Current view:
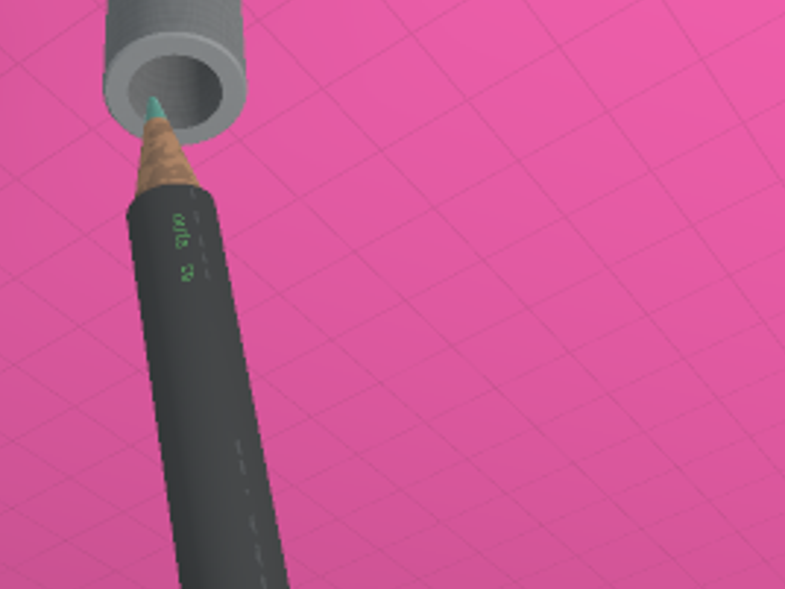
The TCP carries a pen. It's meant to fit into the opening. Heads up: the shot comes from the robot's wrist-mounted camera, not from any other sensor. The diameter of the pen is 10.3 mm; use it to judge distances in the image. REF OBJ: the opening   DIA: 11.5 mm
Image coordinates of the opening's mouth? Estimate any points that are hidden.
(175, 93)
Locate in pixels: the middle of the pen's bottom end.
(152, 99)
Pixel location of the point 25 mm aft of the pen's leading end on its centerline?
(180, 265)
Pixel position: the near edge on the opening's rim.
(175, 54)
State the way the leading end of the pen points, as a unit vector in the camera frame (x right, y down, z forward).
[-0.18, -0.81, 0.56]
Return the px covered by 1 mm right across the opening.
8.3
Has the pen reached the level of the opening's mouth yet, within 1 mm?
Yes
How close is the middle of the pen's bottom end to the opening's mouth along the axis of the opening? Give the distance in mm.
0 mm
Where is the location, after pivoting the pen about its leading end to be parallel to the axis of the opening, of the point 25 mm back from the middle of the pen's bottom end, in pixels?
(150, 243)
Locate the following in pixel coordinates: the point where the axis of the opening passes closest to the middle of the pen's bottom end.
(175, 94)
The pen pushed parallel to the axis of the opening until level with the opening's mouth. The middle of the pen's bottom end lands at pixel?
(152, 97)
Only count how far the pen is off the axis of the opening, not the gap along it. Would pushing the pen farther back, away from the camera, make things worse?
Yes
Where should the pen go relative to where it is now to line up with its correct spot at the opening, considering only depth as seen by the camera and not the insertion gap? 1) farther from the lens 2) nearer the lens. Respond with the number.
2
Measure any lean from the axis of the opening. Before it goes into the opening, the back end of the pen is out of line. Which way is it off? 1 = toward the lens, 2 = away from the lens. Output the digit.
2
